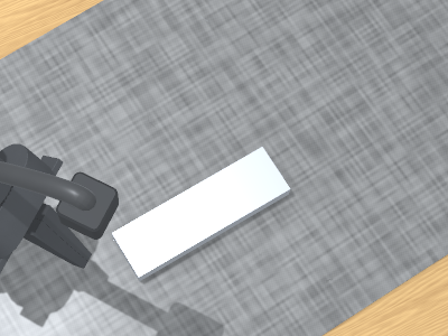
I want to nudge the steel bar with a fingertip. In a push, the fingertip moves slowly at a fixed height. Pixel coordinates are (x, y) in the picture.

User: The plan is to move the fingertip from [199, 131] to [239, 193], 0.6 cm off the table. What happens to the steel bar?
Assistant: It slides, and turns clockwise by about 20° (seen from above).
